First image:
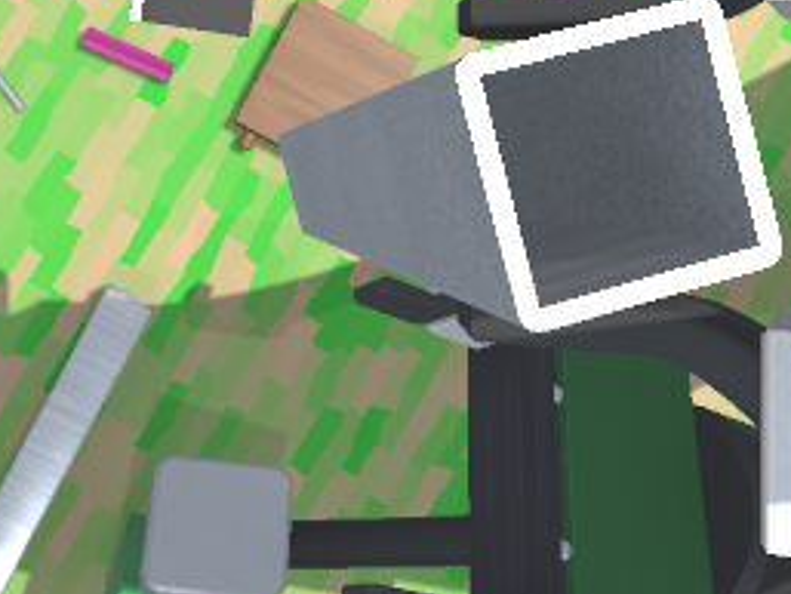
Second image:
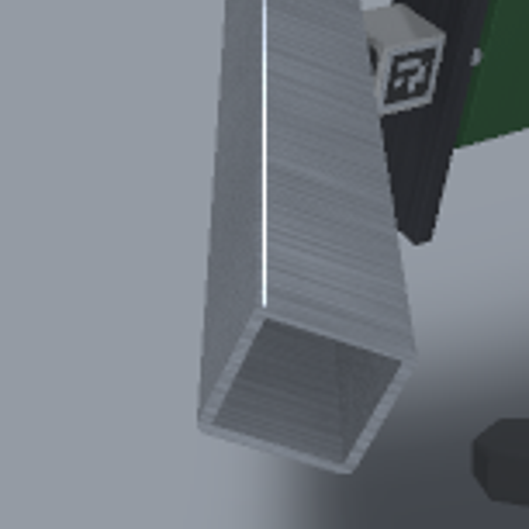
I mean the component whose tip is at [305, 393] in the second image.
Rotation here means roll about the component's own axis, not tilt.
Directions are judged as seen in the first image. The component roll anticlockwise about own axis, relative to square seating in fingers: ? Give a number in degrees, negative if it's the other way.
15
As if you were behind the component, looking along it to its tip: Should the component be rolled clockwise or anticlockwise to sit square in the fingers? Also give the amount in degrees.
Clockwise, 15°
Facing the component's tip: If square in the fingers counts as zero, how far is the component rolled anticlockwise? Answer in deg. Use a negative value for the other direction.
-15
